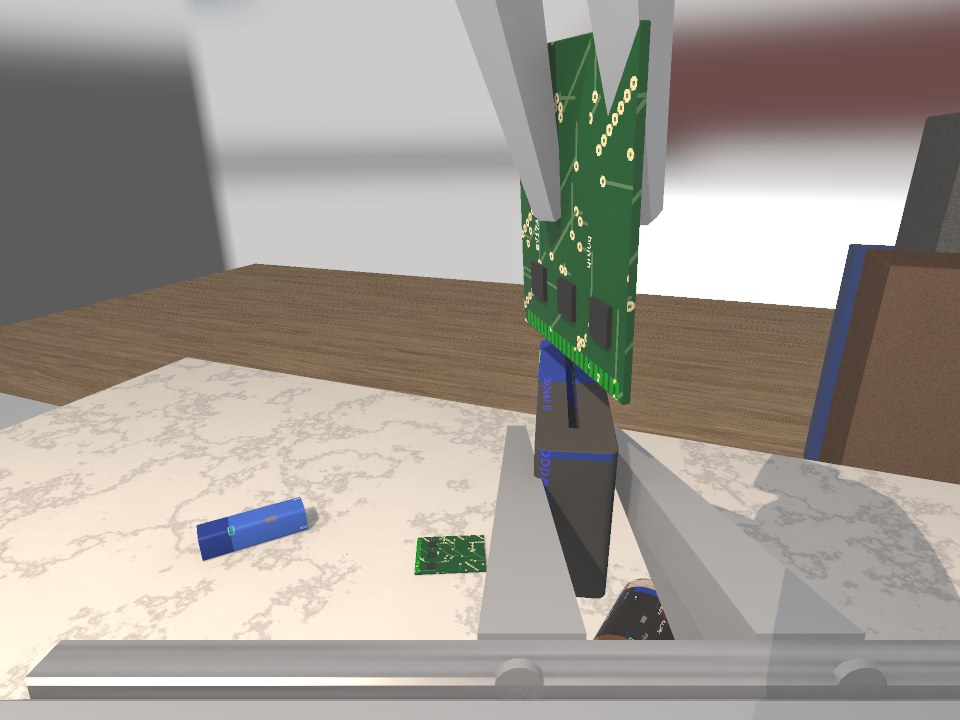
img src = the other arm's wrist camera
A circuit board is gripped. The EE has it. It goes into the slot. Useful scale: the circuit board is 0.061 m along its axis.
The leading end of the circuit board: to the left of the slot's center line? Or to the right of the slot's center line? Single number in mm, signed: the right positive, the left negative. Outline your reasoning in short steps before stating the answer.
Leading end at x=569, y=356, slot at x=570, y=379
Gap along the axis ≈ 8.8 mm
Pushed straight in, it lands at x=567, y=392
Its miss has a component of 2.8 px to the left
Scale that way ≈ 4.37 px/mm
Offset = 2.8 / 4.37 = 0.6 mm
Answer: -0.6

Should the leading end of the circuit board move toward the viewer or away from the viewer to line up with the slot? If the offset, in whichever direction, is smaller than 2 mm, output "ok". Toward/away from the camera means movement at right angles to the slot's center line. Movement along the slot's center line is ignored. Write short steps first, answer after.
Leading end at x=569, y=356, slot at x=570, y=379
Gap along the axis ≈ 8.8 mm
Pushed straight in, it lands at x=567, y=392
Its miss has a component of 12.8 px toward the viewer
Scale that way ≈ 1.8 px/mm
Offset = 12.8 / 1.8 = 7.1 mm
Answer: away

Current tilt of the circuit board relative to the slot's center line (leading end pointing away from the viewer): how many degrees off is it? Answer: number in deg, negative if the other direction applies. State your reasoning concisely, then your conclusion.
If it were straight, the circuit board would be seen about 68° from end-on
It's seen about 64° from end-on
Its tail end leans 68 - 64 = 4° toward the viewer, so its leading end points away from the viewer
Answer: 4

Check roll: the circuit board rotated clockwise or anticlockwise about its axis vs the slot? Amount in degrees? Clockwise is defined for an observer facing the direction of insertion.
anticlockwise, 25°

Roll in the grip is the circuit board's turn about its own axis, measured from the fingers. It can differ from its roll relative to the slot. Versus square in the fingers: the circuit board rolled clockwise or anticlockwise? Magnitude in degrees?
clockwise, 30°
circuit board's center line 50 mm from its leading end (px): x=569, y=107
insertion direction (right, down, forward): [0.01, 0.93, 0.38]
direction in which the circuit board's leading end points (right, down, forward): [0.07, 0.90, 0.43]
